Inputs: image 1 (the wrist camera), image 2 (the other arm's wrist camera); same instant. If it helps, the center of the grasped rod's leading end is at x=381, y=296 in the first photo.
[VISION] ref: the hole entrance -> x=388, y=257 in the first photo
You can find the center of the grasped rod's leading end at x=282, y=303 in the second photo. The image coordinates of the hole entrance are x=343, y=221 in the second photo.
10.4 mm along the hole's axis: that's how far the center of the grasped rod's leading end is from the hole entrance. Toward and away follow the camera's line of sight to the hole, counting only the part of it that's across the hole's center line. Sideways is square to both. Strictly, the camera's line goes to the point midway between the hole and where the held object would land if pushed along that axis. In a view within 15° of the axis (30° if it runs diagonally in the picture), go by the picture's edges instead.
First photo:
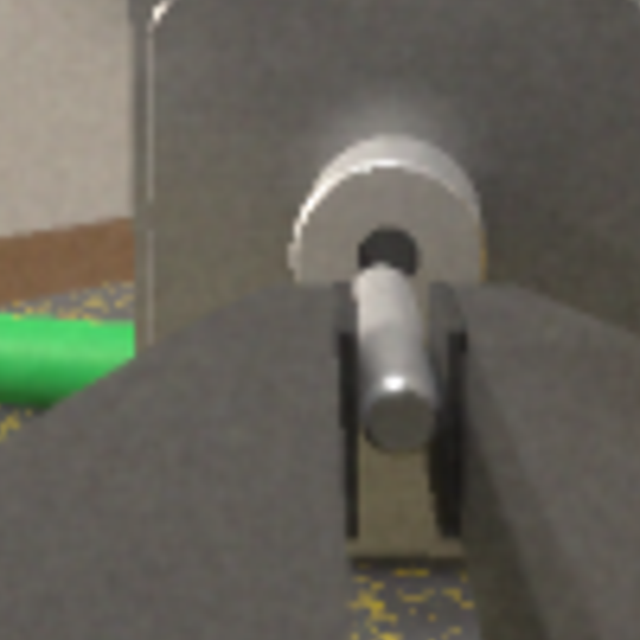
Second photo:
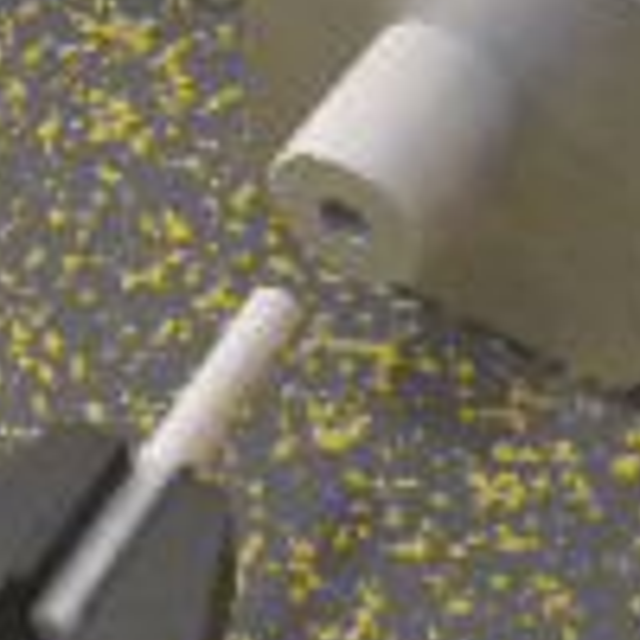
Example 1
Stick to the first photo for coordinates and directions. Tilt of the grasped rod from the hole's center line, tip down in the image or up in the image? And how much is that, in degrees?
0 degrees
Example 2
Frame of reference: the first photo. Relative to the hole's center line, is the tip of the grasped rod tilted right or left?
left
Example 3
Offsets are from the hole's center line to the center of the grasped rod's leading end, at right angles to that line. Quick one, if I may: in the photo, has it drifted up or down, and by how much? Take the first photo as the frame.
Down, 1.5 mm
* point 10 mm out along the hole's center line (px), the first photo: x=385, y=278
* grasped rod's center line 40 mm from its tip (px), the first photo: x=401, y=418
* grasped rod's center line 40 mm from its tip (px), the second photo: x=54, y=634
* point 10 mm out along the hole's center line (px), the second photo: x=286, y=292
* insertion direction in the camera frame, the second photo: [0.53, -0.70, 0.48]
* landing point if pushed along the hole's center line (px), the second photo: x=340, y=229
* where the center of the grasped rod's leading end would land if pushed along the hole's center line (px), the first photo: x=384, y=273
